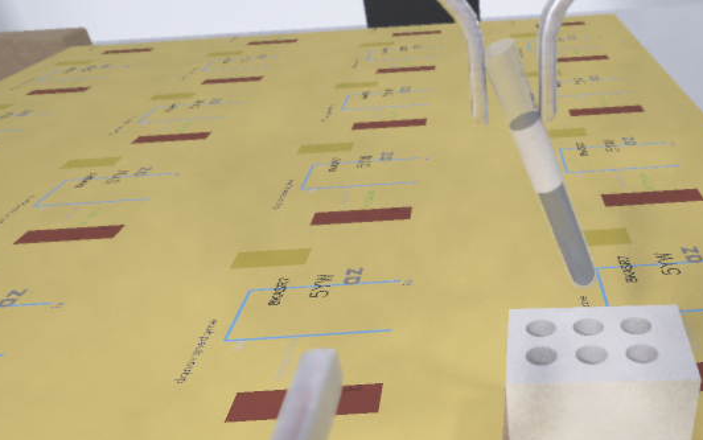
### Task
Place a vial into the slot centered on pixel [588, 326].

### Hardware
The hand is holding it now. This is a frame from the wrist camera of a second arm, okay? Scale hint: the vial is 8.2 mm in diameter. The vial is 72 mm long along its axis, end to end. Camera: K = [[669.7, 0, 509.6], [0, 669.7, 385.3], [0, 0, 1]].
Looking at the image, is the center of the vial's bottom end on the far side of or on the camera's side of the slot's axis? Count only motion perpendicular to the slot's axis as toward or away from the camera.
Far side
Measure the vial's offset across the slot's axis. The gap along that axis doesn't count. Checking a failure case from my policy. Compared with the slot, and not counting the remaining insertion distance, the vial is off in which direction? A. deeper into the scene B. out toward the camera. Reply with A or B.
A
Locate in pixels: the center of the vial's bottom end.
(587, 284)
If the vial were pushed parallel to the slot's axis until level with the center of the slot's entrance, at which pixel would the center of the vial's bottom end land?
(586, 315)
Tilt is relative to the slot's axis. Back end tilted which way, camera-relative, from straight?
Toward the camera.
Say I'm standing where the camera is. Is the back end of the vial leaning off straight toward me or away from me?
Toward
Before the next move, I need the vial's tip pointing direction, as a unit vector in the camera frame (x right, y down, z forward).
[0.36, 0.63, 0.69]
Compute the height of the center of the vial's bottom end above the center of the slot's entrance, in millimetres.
11
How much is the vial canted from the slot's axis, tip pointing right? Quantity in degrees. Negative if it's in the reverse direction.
+17
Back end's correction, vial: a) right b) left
a
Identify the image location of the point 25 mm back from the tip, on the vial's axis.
(561, 217)
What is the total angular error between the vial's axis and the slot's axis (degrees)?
20
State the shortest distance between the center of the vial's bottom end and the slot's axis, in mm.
6
